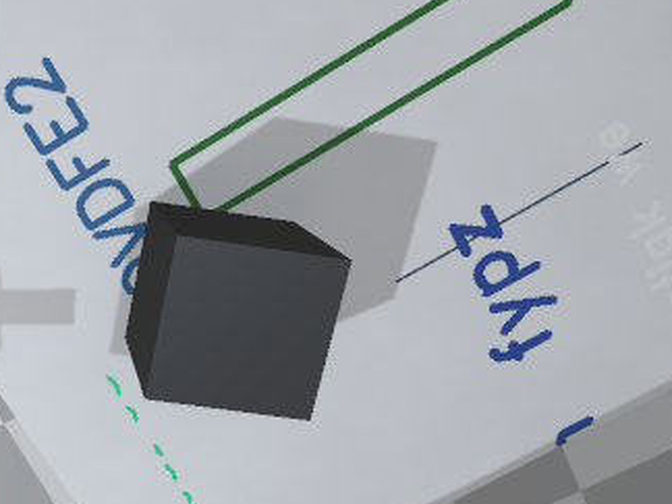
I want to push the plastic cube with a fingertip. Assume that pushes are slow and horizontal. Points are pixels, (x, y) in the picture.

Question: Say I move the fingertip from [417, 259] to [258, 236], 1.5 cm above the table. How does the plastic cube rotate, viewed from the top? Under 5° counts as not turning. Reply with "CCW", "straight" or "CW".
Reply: CCW
